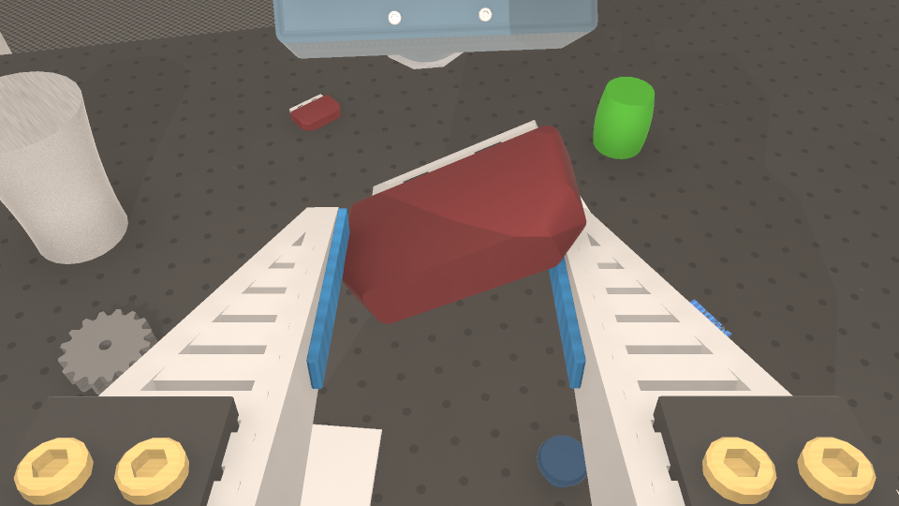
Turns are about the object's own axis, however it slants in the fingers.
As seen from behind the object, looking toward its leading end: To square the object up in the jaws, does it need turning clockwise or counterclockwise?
clockwise

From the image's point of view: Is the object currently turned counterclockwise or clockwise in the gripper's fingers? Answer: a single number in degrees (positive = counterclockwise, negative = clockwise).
26
